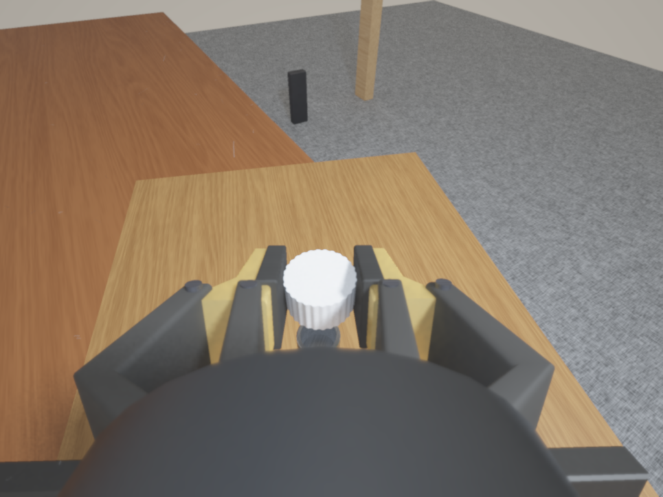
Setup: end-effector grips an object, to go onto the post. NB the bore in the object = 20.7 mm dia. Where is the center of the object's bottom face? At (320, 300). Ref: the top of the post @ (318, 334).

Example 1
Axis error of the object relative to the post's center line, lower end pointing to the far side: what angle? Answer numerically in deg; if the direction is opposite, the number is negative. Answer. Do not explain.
0

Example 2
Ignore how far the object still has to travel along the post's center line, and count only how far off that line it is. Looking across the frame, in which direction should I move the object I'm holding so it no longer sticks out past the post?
To the left.

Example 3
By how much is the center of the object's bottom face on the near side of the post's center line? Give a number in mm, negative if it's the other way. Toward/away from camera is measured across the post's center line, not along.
-0.7

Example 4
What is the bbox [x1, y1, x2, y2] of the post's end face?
[296, 315, 340, 355]

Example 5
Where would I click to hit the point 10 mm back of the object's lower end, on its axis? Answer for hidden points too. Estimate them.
(320, 283)

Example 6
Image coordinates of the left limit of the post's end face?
(296, 335)

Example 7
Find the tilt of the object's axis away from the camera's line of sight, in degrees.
35 deg

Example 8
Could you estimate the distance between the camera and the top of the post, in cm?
15.2 cm

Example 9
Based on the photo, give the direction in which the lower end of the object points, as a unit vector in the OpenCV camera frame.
[-0.02, 0.69, 0.72]

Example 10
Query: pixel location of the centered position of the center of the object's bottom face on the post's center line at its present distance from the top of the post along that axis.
(317, 301)

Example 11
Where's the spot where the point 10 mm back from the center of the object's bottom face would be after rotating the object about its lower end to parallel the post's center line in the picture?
(320, 283)
